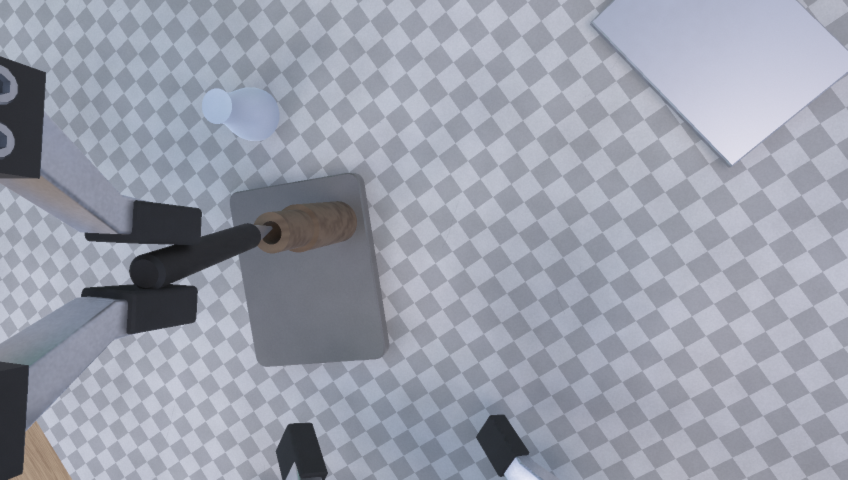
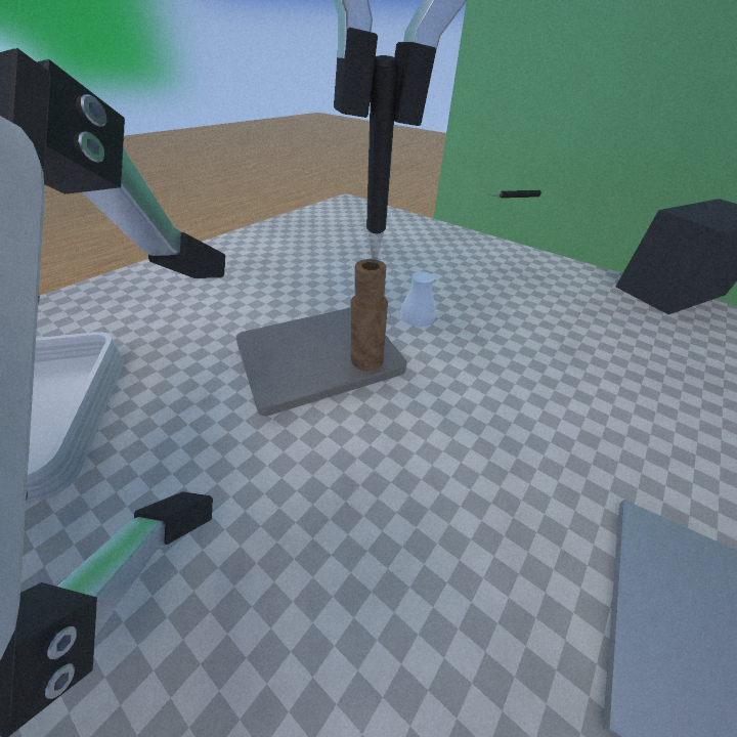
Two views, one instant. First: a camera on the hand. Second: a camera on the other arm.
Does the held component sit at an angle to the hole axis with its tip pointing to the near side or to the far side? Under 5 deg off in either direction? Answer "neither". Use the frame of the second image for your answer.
Far side
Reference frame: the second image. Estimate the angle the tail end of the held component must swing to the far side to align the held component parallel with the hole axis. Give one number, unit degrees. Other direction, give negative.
11
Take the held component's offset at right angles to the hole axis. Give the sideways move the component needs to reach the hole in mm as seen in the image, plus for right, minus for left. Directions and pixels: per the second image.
-2 mm
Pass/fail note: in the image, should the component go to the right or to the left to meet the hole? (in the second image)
To the left
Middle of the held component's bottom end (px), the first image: (270, 228)
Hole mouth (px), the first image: (270, 232)
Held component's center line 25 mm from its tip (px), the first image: (240, 239)
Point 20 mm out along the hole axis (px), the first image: (236, 238)
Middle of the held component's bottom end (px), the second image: (374, 265)
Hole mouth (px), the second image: (370, 266)
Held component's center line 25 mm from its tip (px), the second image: (376, 213)
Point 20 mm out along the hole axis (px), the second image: (372, 221)
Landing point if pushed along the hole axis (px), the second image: (374, 265)
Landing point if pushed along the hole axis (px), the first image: (270, 228)
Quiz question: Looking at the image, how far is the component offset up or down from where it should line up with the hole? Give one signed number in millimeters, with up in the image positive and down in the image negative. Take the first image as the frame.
+2 mm
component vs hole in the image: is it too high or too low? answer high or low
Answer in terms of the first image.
high
